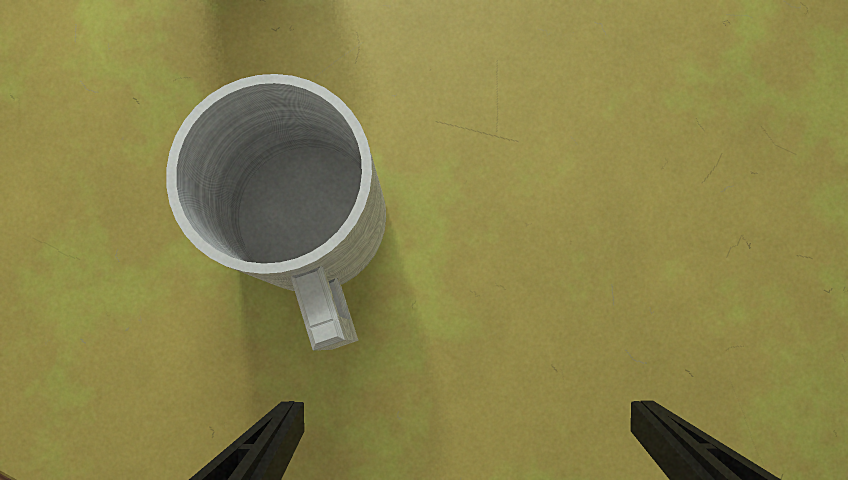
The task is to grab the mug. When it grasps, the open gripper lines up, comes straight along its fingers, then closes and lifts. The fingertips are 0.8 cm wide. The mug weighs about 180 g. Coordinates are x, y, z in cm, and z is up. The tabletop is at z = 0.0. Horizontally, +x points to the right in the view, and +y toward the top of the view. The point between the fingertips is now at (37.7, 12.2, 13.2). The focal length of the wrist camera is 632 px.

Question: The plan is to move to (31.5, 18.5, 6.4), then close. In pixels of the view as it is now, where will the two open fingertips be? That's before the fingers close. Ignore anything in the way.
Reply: (178, 221) and (396, 220)

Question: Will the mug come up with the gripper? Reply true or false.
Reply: true
